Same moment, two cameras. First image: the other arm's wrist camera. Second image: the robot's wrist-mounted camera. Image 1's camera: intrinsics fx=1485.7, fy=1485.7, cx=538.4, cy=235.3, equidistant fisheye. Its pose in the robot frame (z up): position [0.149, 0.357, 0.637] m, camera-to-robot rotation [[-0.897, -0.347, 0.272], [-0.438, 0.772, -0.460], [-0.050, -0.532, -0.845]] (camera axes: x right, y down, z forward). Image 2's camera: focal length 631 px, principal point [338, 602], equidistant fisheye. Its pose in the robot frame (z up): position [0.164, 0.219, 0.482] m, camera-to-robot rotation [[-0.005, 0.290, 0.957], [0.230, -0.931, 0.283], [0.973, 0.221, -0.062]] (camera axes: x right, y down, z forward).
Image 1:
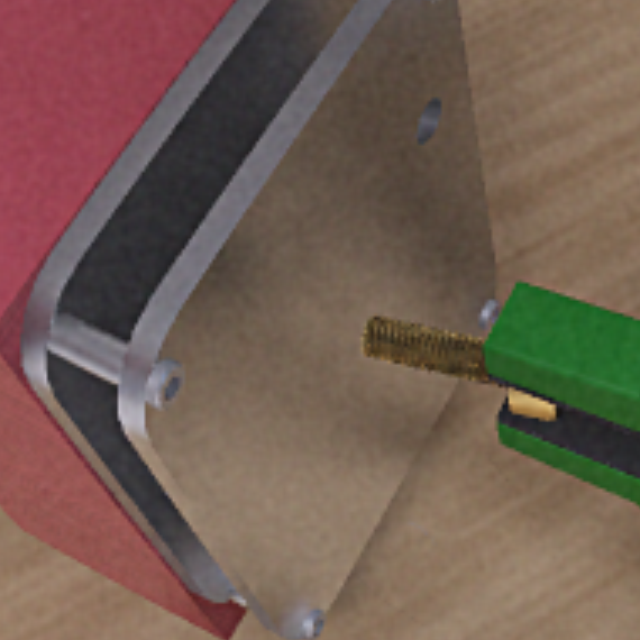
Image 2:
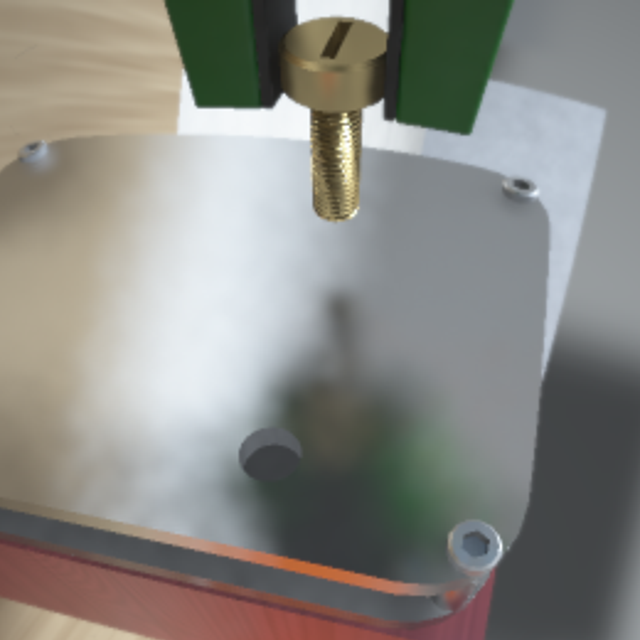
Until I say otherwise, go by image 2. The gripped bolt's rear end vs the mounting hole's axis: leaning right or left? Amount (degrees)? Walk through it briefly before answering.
Tip at [335, 207]
20 mm back along its center line: [336, 90]
If it were straight, that would be at [336, 75]
The difference has a component of 1.8 px left
At about 9.37 px/mm, that's 1.8 / 9.37 = 0.2 mm
Its rear end leans asin(0.2 / 20) = 1° that way, so its tip points right
So: Left, 1 deg

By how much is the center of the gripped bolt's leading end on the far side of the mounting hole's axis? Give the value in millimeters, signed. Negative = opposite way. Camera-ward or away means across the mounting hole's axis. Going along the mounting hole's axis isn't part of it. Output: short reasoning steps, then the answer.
Image 2: tip at [335, 207], mounting hole at [269, 453]
Image 1: tip at [369, 335], mounting hole at [429, 121]
Let g be the gap along the axis, d the offset away from image 2's camera, and s the offset to the right in image 2
s ≈ 9.8 mm
In image 2 it looks 31.3 mm out along the axis: 0.51 g + 0.85 d - 0.11 s = 31.3
In image 1 it looks 2.3 mm out along the axis: 0.93 g - 0.09 d - 0.35 s = 2.3
Solving: g = 9.3 mm, d = 32.5 mm
So: 32.5

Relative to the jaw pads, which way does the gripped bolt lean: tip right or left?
Left

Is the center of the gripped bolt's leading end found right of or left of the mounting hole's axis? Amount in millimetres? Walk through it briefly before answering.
Tip at [335, 207], mounting hole at [269, 453]
Gap along the axis ≈ 9.2 mm
Pushed straight in, it lands at [335, 256]
Its miss has a component of 77.5 px right
Scale that way ≈ 7.94 px/mm
Offset = 77.5 / 7.94 = 9.8 mm
So: Right, 9.8 mm

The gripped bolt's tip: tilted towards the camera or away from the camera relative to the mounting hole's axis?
Away

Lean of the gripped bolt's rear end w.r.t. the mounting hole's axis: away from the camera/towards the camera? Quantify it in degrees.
Towards, 10 deg

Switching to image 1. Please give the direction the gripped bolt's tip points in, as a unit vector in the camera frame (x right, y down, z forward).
[-0.95, -0.19, 0.23]

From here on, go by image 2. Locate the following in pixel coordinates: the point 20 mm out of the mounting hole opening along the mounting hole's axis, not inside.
[249, 339]

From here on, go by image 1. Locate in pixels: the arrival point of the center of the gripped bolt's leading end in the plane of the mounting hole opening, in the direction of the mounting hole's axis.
[310, 309]
